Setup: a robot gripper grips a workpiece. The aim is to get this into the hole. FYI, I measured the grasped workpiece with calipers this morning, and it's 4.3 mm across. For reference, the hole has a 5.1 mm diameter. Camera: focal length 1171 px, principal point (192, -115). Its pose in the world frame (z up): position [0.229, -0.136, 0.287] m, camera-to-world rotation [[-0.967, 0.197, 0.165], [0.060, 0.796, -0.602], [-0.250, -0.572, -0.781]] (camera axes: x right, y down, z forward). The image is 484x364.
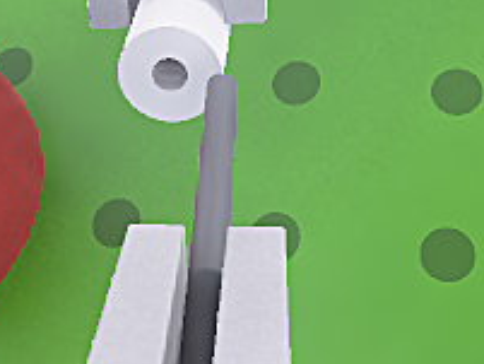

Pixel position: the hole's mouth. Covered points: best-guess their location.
(169, 74)
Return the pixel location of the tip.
(222, 86)
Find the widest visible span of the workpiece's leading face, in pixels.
32 px
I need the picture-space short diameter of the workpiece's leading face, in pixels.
26 px
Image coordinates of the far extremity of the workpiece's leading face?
(219, 99)
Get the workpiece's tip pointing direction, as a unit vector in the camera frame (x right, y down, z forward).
[0.07, -0.41, 0.91]
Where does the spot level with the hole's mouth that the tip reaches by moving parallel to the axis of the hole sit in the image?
(224, 74)
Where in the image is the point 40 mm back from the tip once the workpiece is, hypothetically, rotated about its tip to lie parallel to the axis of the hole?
(193, 268)
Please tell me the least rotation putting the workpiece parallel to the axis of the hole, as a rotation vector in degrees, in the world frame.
[7, 0, 0]
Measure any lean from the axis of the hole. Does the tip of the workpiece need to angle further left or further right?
Further right
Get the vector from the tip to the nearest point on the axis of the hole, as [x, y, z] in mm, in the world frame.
[7.5, -0.8, 1.2]
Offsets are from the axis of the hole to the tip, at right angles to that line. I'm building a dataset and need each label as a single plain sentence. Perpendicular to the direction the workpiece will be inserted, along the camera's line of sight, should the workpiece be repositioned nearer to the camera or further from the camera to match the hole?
It should be repositioned further from the camera.
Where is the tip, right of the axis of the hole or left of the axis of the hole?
Right
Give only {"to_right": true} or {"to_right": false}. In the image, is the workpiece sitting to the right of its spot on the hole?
{"to_right": true}
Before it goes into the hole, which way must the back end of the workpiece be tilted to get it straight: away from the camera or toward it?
The back end must be tilted 6° toward the camera.
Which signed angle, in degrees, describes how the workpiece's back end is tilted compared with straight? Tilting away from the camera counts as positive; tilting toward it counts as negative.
+6°
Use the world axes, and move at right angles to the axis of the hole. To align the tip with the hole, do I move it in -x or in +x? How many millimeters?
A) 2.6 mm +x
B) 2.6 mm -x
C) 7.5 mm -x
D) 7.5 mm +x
D
